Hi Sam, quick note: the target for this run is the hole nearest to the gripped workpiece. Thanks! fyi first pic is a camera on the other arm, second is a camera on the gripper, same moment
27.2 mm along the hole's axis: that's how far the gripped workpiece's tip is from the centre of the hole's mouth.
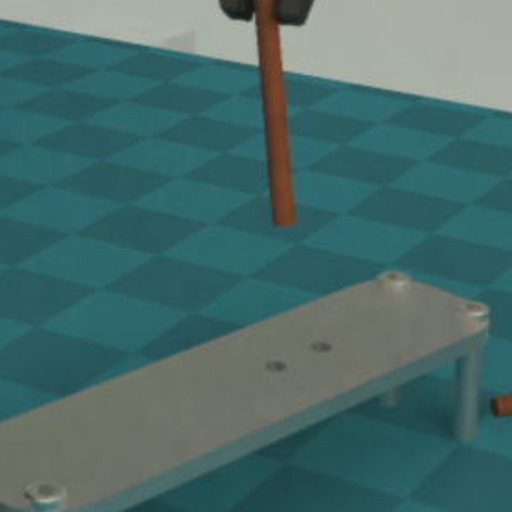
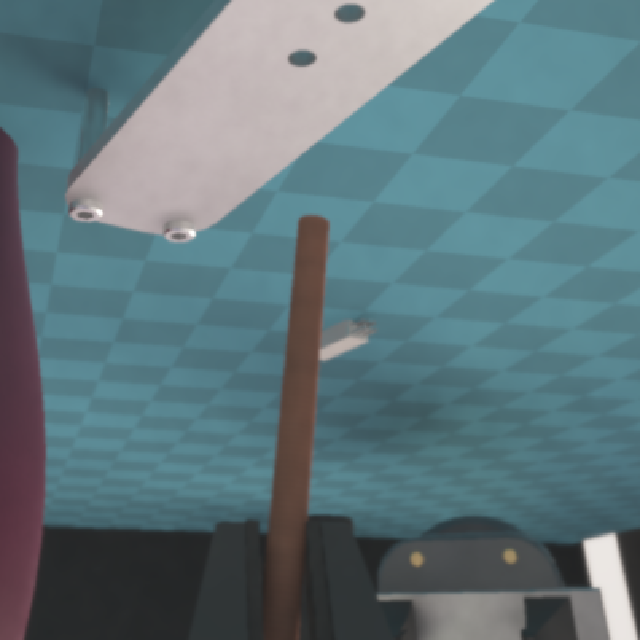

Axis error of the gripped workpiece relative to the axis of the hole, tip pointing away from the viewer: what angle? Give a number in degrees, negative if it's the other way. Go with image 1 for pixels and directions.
-4
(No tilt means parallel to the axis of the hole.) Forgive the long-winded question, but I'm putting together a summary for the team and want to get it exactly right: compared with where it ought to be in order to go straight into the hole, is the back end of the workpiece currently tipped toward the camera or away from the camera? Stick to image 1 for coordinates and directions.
Away
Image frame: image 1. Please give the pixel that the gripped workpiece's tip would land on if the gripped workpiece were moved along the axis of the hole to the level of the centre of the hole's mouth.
(278, 363)
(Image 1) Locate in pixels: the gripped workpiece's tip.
(283, 223)
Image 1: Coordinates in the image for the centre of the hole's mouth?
(275, 366)
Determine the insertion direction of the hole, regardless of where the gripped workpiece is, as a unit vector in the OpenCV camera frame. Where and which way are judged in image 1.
[-0.03, 0.95, 0.32]
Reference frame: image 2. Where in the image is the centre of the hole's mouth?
(302, 58)
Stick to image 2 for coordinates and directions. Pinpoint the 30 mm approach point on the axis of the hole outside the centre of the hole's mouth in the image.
(312, 247)
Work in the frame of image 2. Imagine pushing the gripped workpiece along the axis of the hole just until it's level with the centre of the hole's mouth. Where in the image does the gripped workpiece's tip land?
(304, 52)
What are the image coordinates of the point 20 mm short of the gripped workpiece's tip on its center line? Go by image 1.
(274, 114)
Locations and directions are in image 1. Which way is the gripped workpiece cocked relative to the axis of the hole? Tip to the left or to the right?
Right
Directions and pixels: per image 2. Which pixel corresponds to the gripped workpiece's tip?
(313, 222)
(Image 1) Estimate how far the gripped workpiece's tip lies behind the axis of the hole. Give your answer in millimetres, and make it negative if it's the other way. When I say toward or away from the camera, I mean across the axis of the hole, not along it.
+1.3
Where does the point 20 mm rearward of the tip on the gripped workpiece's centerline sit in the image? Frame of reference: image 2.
(300, 374)
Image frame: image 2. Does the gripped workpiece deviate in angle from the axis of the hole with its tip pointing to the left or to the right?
Right
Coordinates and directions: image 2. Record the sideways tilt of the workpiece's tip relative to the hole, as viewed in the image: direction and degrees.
Right, 7°
